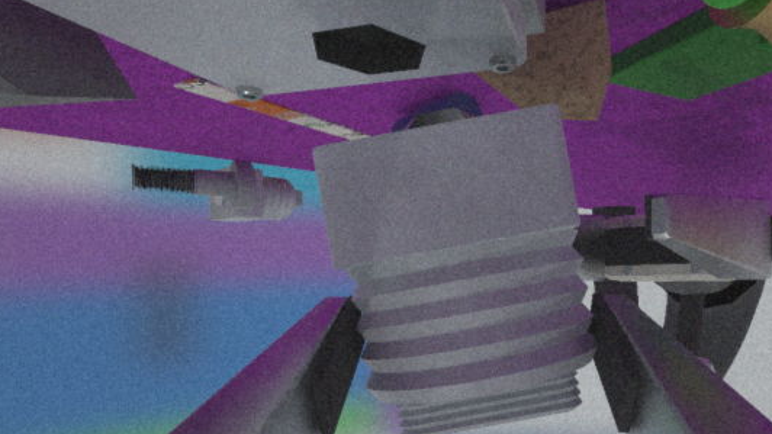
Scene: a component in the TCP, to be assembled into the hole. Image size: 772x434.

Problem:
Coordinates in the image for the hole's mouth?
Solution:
(370, 52)

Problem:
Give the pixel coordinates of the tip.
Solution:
(439, 122)

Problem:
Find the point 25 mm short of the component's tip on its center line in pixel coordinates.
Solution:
(457, 223)

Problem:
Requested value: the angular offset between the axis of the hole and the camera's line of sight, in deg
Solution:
67

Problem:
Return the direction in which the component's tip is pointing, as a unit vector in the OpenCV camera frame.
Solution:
[-0.18, -0.98, 0.01]

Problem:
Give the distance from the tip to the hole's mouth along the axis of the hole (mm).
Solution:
13.5

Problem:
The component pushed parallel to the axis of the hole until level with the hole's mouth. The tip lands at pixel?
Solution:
(438, 66)

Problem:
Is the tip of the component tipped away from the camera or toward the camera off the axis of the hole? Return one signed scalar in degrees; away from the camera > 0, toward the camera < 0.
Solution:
+4

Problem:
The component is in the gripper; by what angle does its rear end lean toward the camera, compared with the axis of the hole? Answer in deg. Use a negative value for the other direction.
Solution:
+4

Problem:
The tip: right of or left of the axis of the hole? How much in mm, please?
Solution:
15.7 mm right

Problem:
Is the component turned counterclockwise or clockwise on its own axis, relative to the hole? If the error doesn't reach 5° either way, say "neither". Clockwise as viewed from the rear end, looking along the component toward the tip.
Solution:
clockwise

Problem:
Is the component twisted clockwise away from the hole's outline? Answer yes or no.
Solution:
Yes

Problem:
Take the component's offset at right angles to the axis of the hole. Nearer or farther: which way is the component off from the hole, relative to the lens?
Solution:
Farther

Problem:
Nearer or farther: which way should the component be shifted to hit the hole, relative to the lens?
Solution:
Nearer

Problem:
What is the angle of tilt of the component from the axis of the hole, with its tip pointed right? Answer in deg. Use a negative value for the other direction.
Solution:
-9

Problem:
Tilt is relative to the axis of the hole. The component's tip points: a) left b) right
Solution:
a

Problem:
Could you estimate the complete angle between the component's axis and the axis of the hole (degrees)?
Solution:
10
